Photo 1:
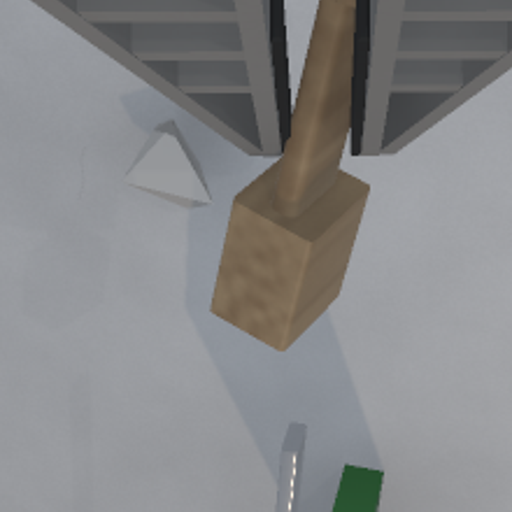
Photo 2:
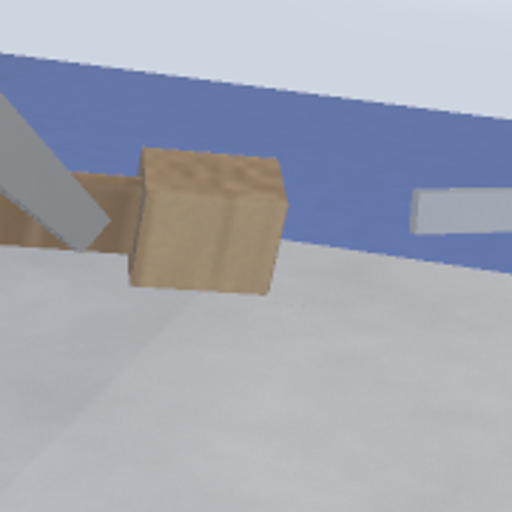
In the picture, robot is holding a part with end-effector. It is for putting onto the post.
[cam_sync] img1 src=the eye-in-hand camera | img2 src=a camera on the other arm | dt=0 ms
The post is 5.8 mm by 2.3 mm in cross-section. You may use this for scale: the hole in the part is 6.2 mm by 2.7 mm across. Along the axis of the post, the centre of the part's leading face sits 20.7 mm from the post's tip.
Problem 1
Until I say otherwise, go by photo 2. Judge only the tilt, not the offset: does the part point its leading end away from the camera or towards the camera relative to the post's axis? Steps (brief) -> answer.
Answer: If it were straight, the part would be seen about 72° from end-on
It's seen about 79° from end-on
Its tail end leans 79 - 72 = 7° away from the camera, so its leading end points towards the camera
So: towards

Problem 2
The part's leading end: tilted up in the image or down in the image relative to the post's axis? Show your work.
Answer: Leading end at (273, 226)
30 mm back along its center line: (31, 208)
If it were straight, that would be at (32, 233)
The difference has a component of 25.7 px up in the image
At about 8.42 px/mm, that's 25.7 / 8.42 = 3.1 mm
Its tail end leans asin(3.1 / 30) = 6° that way, so its leading end points down in the image
So: down

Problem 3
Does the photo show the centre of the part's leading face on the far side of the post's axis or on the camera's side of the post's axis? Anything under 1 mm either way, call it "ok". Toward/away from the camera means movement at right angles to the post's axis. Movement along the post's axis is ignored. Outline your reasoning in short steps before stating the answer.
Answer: Photo 2: leading end at (273, 226), post at (414, 211)
Photo 1: leading end at (275, 303), post at (294, 437)
Let g be the gap along the axis, d the offset away from photo 2's camera, and s the offset downward in photo 2
s ≈ 1.4 mm
In photo 2 it looks 17.6 mm out along the axis: 0.92 g + 0.39 d = 17.6
In photo 1 it looks -3.8 mm across the axis (right is positive): 0.99 d - 0.17 s = -3.8
Solving: g = 20.7 mm, d = -3.6 mm
So: camera's side

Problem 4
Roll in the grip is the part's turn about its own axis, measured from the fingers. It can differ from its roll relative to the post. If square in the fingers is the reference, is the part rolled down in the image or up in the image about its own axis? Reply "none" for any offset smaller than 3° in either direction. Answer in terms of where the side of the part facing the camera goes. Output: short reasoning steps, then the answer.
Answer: Across its leading end, its midline runs from (263, 272) to (283, 180)
Square in the fingers, that would run from (268, 283) to (279, 170)
So it's rolled about 31° down in the image
So: down

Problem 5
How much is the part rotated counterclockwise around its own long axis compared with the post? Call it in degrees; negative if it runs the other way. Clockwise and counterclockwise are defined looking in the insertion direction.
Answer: -18

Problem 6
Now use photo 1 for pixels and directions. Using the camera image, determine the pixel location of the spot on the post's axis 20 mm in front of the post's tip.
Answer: (306, 315)

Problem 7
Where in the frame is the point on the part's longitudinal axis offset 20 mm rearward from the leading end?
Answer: (308, 173)

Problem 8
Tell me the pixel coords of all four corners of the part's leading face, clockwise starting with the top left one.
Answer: (206, 312), (268, 255), (340, 295), (282, 355)

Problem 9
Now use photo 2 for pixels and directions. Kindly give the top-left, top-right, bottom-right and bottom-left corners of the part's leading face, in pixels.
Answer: (278, 156), (289, 205), (268, 298), (259, 246)

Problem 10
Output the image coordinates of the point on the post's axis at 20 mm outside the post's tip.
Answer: (269, 215)

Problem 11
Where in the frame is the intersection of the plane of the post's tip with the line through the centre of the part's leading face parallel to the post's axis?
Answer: (425, 222)

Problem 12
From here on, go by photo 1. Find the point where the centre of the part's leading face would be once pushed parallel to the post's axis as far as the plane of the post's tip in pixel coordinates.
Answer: (265, 430)

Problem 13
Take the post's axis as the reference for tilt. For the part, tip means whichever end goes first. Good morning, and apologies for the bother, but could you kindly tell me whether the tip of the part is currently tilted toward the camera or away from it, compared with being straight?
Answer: Away
